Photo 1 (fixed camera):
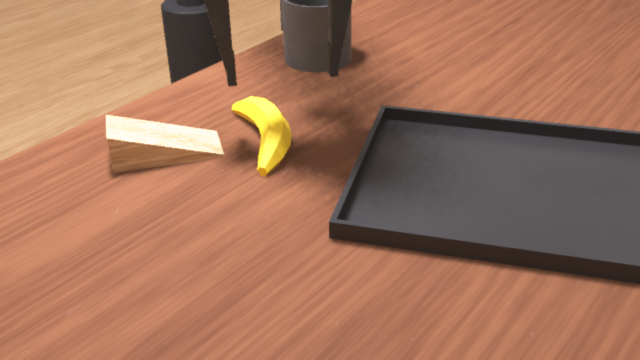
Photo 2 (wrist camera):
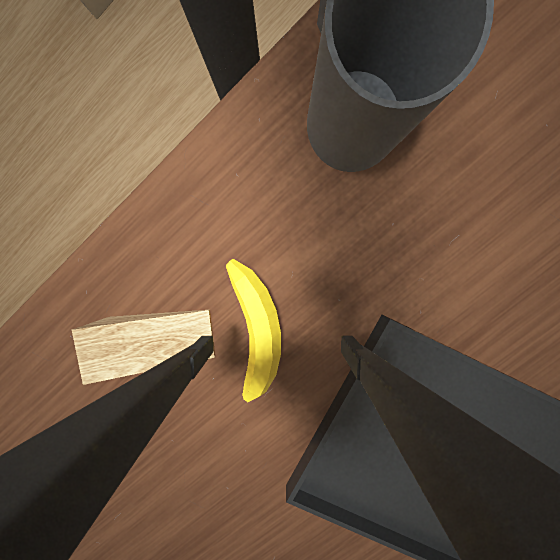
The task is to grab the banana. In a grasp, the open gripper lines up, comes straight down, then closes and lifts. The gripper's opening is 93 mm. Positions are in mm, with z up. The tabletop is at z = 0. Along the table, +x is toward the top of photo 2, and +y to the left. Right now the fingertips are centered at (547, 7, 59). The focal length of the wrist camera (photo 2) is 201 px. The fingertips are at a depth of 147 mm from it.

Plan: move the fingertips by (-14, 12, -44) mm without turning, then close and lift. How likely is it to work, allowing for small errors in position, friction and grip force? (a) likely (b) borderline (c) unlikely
b
